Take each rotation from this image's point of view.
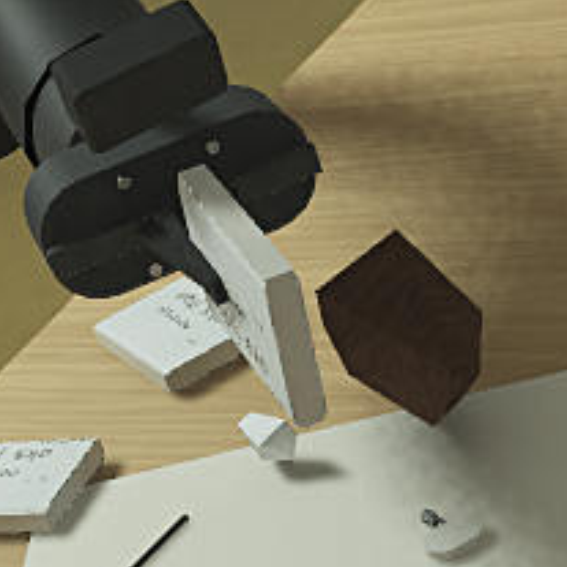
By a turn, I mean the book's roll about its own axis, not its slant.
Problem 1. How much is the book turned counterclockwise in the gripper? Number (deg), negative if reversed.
-4

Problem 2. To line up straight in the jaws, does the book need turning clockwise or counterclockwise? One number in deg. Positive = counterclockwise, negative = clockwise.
4
